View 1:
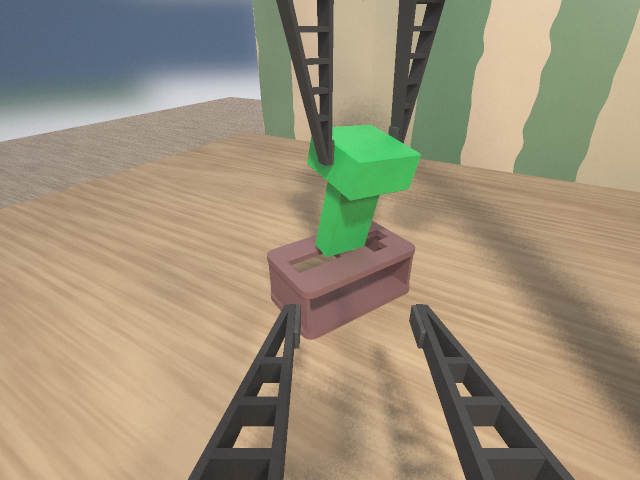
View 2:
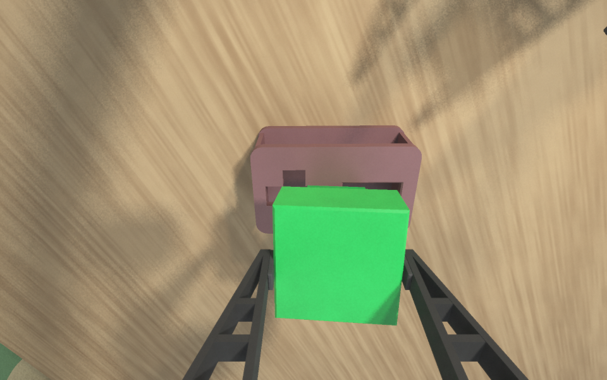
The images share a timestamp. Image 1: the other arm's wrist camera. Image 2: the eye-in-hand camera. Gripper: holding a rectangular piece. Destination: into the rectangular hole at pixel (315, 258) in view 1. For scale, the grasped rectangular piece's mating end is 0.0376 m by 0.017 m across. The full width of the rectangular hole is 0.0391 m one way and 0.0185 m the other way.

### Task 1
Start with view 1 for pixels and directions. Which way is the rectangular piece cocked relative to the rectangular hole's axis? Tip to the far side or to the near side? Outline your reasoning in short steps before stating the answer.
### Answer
Tip at (339, 245)
50 mm back along its center line: (353, 191)
If it were straight, that would be at (341, 187)
The difference has a component of 2.7 px to the near side
At about 0.52 px/mm, that's 2.7 / 0.52 = 5.2 mm
Its back end leans asin(5.2 / 50) = 6° that way, so its tip points to the far side
=> Far side
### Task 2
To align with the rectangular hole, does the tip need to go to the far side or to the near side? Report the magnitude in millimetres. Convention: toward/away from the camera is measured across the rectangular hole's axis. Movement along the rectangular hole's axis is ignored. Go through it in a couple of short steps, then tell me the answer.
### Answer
View 1: tip at (339, 245), rectangular hole at (315, 258)
View 2: tip at (335, 198), rectangular hole at (371, 195)
Let g be the gap along the axis, d the offset away from view 1's camera, and s the offset to the right in view 1
s ≈ 19.9 mm
In view 1 it looks 9.9 mm out along the axis: 0.84 g + 0.55 d - 0.02 s = 9.9
In view 2 it looks -22.4 mm across the axis (right is positive): -0.84 d - 0.54 s = -22.4
Solving: g = 3.2 mm, d = 13.9 mm
=> Near side, 13.9 mm
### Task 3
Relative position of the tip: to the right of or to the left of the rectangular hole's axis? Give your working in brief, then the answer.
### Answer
Tip at (339, 245), rectangular hole at (315, 258)
Gap along the axis ≈ 3.3 mm
Pushed straight in, it lands at (339, 248)
Its miss has a component of 24.8 px right
Scale that way ≈ 1.25 px/mm
Offset = 24.8 / 1.25 = 19.8 mm
=> Right
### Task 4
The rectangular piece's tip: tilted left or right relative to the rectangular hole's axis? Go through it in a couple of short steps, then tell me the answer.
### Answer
Tip at (339, 245)
50 mm back along its center line: (353, 191)
If it were straight, that would be at (341, 187)
The difference has a component of 11.9 px right
At about 1.36 px/mm, that's 11.9 / 1.36 = 8.8 mm
Its back end leans asin(8.8 / 50) = 10° that way, so its tip points left
=> Left
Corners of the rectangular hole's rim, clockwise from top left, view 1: (287, 260), (328, 245), (342, 255), (299, 272)
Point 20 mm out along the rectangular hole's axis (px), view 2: (376, 211)
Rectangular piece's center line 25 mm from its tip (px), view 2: (335, 212)
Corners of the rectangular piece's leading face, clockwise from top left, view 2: (307, 185), (364, 187), (363, 211), (307, 209)
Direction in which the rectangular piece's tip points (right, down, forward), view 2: [0.09, -0.30, 0.95]
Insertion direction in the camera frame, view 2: [0.00, -0.47, 0.88]
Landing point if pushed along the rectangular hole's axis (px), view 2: (335, 196)
